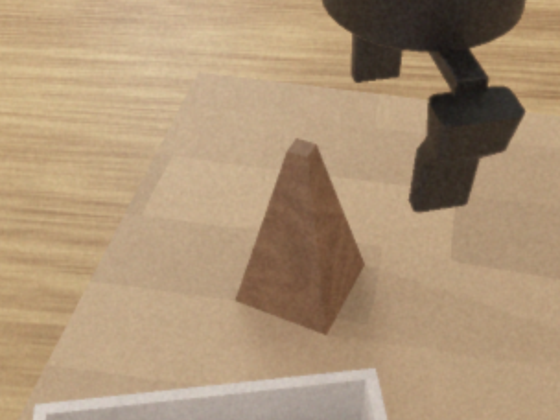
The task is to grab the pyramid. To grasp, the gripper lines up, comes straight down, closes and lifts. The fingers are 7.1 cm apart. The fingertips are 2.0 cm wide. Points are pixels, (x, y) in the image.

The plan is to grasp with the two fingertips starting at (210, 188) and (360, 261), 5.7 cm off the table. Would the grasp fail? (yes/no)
yes
